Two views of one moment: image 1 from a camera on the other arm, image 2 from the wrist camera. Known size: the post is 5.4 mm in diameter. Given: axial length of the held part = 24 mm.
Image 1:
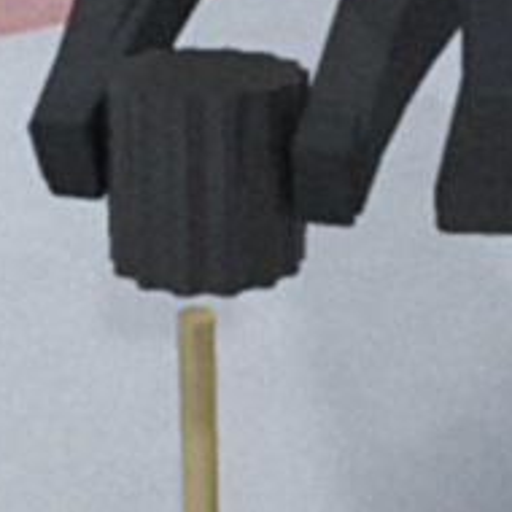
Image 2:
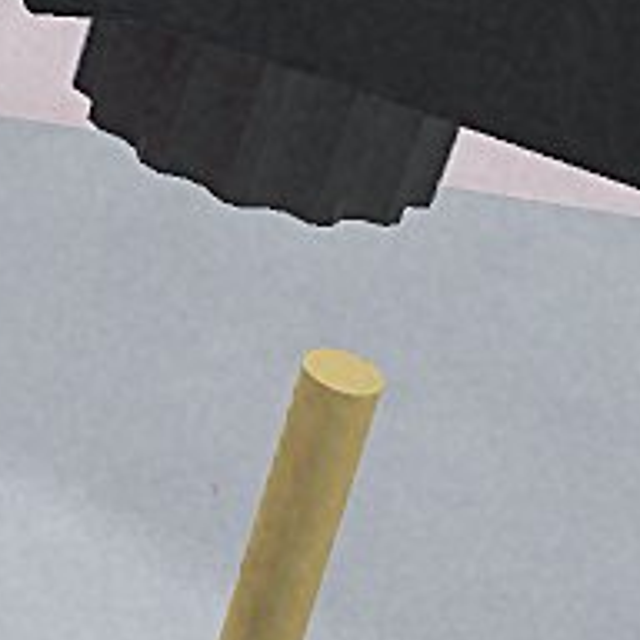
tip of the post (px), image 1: [195, 314]
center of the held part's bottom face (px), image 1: [208, 257]
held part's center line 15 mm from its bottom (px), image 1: [207, 142]
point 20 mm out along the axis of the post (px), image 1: [192, 179]
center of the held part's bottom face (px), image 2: [255, 127]
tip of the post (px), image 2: [343, 371]
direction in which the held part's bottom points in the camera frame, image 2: [-0.29, 0.91, 0.29]
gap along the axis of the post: 13.5 mm
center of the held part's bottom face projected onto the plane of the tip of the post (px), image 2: [203, 312]
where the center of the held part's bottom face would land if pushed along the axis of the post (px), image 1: [210, 350]
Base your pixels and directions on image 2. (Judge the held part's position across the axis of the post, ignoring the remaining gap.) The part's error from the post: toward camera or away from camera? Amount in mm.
Away from camera, 1.9 mm.
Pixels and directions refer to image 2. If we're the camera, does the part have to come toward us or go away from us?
toward us
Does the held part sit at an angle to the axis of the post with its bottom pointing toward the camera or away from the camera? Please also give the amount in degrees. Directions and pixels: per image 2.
2 deg away
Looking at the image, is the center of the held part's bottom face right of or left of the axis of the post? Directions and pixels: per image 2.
left
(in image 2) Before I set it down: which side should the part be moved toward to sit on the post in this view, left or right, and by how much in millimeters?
Right, 9.8 millimeters
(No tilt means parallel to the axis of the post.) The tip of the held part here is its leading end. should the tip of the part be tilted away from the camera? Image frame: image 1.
yes
